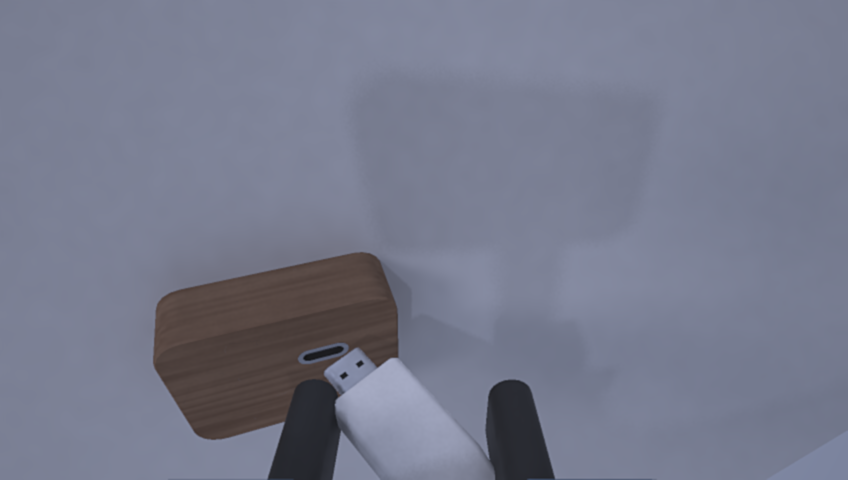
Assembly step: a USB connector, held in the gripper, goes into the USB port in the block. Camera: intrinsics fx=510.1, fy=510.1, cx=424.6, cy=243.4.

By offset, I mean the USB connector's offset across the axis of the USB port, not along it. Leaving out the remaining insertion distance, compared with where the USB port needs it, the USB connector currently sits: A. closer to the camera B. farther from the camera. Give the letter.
A
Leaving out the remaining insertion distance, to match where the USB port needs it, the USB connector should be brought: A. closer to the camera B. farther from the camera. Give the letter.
B
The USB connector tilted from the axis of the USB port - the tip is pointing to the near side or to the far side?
Near side
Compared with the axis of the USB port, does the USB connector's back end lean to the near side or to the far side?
Far side
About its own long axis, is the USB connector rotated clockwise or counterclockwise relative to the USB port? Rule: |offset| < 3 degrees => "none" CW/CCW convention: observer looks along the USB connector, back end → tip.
none
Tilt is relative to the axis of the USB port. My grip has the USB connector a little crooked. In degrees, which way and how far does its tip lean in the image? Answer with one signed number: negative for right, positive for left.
24°
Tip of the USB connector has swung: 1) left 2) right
1
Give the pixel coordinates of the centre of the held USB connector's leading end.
[341, 360]
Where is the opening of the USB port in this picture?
[323, 353]
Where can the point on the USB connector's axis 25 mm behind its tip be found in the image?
[431, 464]
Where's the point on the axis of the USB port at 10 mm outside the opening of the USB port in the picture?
[332, 394]
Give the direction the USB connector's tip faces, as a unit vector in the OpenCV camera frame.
[-0.67, -0.59, 0.44]
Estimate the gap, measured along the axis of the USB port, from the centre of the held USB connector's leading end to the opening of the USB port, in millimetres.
8.3 mm
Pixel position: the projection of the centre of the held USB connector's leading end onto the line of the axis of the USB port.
[331, 387]
